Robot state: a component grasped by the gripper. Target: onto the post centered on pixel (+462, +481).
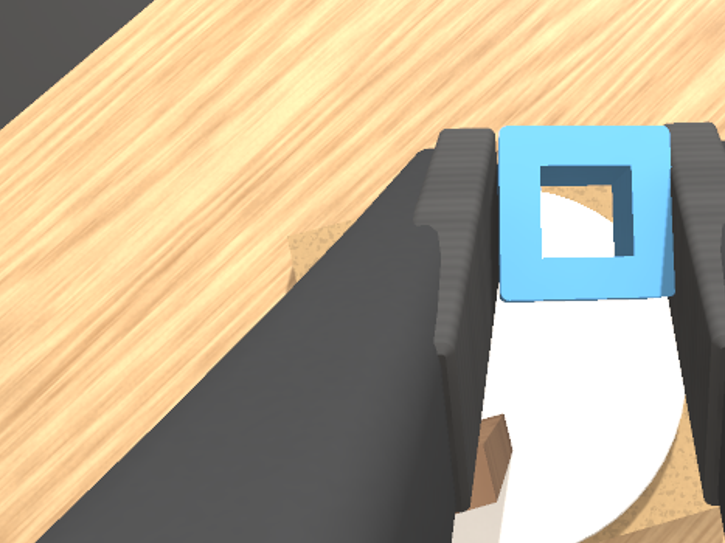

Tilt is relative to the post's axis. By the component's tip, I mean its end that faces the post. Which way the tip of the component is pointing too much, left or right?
It points too much to the left.

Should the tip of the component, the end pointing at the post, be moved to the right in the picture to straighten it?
Yes

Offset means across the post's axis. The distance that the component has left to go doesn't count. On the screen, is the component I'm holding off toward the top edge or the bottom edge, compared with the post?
top

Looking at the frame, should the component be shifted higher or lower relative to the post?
Lower

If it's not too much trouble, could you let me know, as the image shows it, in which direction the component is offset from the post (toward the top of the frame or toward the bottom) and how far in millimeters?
Toward the top of the frame, 26.8 mm

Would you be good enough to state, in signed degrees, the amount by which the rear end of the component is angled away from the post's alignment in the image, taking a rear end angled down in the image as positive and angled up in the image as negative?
+2°

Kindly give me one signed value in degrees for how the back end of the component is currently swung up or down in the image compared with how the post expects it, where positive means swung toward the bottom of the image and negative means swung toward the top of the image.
+2°

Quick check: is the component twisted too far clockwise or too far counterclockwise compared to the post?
clockwise

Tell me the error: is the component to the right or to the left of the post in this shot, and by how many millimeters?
To the right, 12.3 millimeters

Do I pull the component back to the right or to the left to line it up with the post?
left

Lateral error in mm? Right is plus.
12.3 mm
